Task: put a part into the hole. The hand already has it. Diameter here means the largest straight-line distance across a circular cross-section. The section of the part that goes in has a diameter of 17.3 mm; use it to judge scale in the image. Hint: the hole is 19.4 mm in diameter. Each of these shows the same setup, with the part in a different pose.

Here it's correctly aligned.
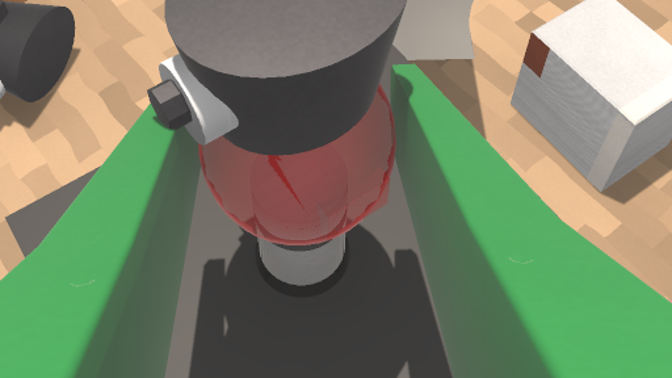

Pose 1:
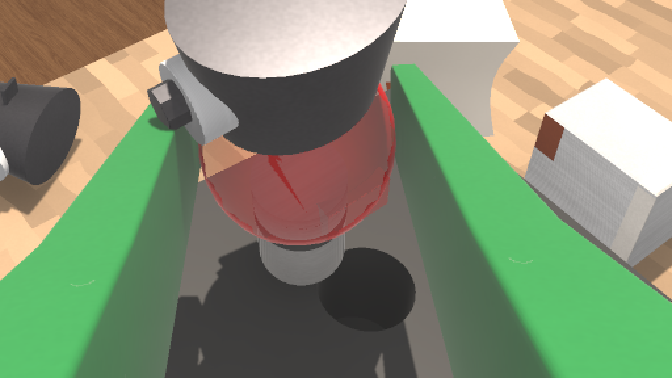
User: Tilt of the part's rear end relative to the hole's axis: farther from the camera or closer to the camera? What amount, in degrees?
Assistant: Closer, 13 deg
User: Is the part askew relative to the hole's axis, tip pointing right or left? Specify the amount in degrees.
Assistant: Right, 2 deg
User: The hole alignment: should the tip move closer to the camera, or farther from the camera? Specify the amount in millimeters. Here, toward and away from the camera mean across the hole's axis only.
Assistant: Closer, 6.3 mm

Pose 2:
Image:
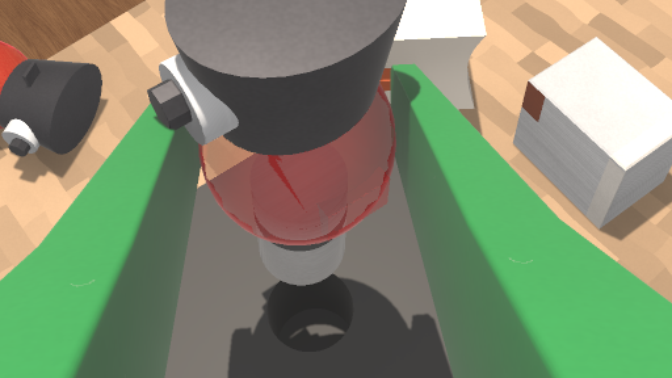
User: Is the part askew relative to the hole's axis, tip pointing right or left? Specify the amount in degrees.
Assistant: Left, 2 deg
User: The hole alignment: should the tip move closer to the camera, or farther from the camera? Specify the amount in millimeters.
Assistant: Closer, 2.3 mm

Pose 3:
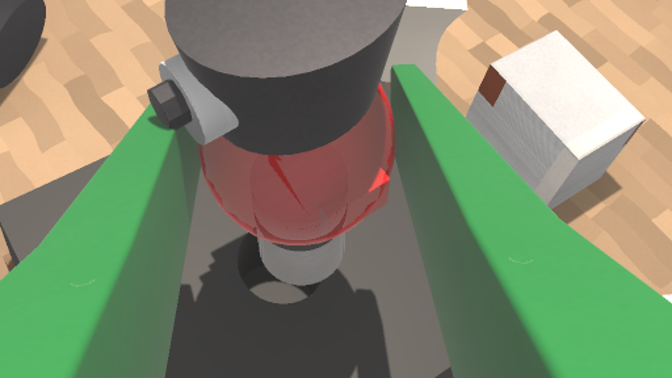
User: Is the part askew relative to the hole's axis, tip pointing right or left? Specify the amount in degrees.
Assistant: Right, 8 deg
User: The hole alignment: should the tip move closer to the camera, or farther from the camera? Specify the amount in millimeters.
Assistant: Farther, 2.5 mm

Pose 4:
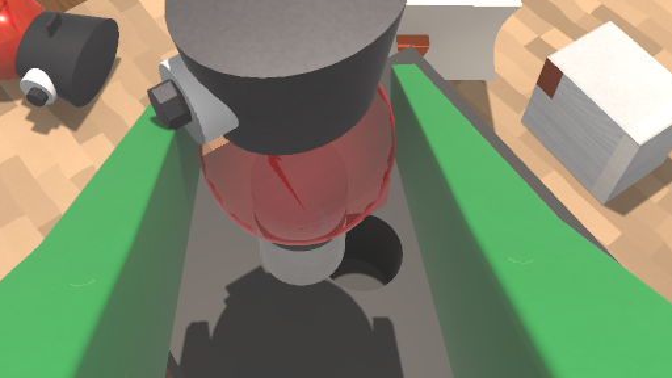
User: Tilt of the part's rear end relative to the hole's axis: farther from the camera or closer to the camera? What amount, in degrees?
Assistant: Closer, 1 deg
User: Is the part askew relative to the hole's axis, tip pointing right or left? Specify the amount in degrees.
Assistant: Right, 3 deg
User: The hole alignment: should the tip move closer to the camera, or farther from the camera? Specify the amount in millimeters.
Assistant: Farther, 11.9 mm
